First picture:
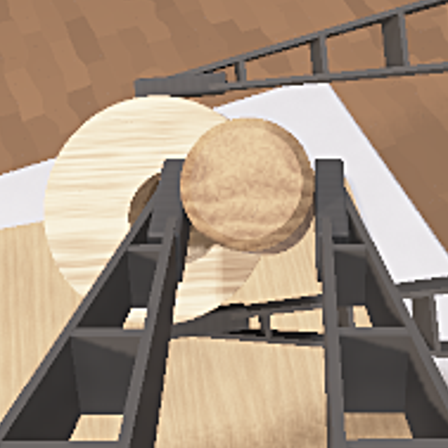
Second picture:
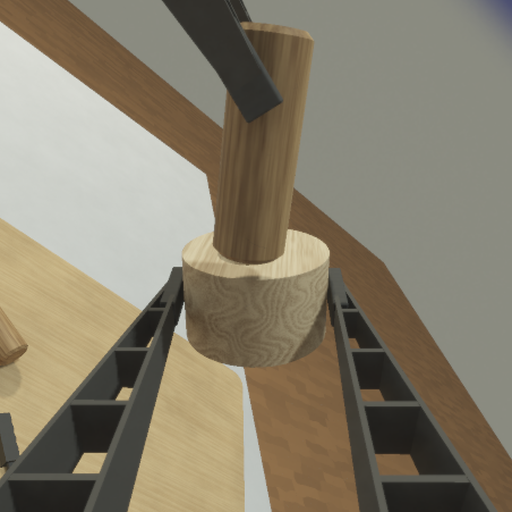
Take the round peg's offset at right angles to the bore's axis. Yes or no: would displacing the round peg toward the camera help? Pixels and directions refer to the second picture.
No

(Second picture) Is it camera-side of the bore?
Yes.

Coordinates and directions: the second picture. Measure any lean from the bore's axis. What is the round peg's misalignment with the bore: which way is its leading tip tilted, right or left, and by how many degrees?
Left, 7 degrees

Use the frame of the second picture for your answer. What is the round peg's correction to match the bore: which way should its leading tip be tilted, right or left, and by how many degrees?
Right, 7 degrees
